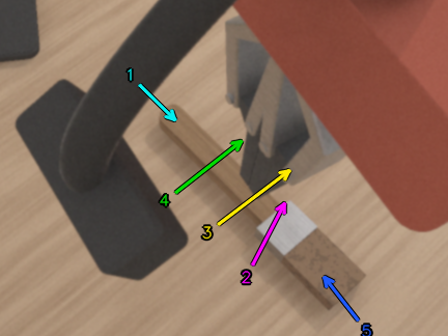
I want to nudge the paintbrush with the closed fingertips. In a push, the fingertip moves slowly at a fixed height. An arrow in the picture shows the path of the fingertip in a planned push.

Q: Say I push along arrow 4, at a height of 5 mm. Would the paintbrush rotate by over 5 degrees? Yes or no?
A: Yes
